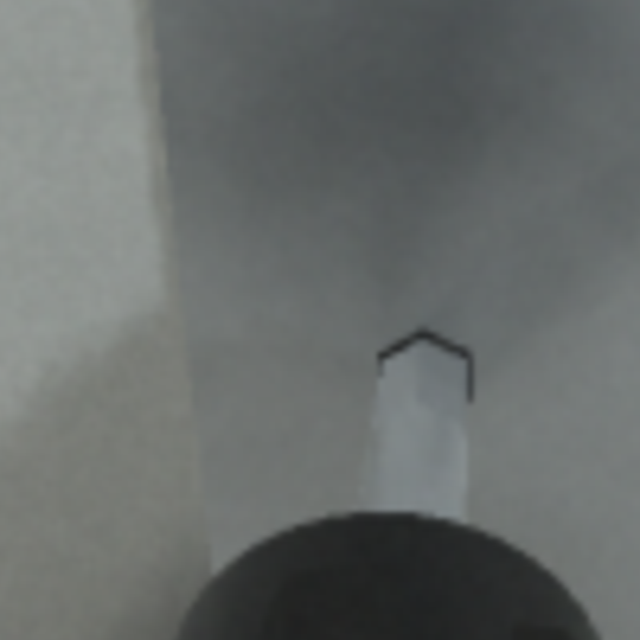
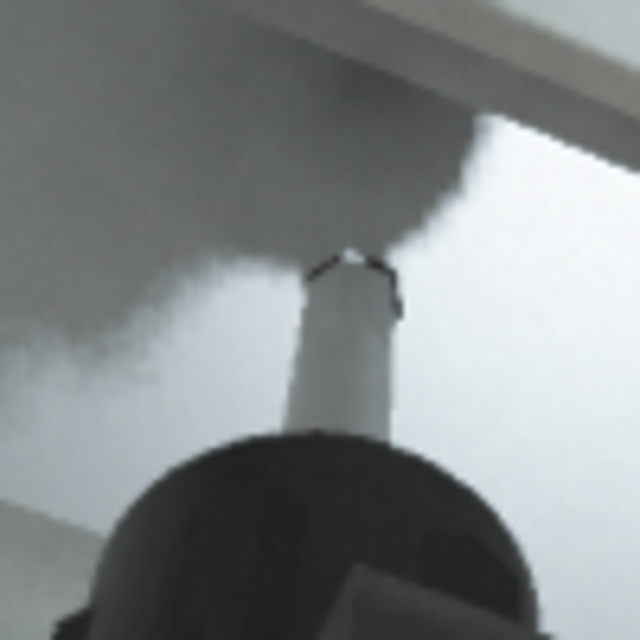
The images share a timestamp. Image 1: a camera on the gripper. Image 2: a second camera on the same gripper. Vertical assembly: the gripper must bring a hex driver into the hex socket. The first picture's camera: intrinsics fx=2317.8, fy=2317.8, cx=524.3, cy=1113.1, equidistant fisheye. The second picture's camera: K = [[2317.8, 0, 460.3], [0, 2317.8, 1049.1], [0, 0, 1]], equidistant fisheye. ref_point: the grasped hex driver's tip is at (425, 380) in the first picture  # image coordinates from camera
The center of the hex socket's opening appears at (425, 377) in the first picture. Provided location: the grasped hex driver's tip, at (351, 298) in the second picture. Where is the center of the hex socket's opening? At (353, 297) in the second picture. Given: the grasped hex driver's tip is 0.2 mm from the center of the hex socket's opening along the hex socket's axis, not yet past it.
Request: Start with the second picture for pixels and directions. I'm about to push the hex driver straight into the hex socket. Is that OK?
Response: Yes. It's lined up and straight, so slide it straight in.
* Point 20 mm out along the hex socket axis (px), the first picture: (407, 531)
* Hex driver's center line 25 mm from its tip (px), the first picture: (403, 577)
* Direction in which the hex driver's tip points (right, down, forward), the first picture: [0.01, -0.70, 0.72]
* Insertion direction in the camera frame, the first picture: [0.01, -0.70, 0.72]
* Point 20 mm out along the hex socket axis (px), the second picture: (334, 450)
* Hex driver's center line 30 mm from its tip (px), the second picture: (323, 544)
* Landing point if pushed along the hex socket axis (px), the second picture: (351, 297)
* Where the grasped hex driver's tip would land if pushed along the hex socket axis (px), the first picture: (425, 378)
